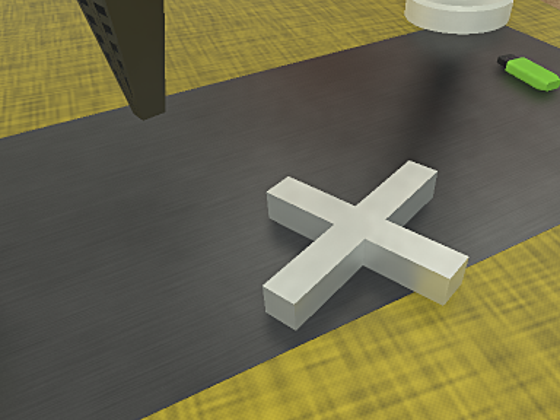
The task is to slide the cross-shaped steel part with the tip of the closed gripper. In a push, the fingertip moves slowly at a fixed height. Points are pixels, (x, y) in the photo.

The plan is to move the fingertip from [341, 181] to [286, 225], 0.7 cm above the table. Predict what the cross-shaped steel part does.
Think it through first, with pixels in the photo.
In the photo, it goes mostly left.
The center of mass is at [359, 235].
The push's line passes above the center of mass.
Pushing left, above the center of mass, turns it counterclockwise.
Answer: It slides, and turns counterclockwise by about 25° (seen from above).
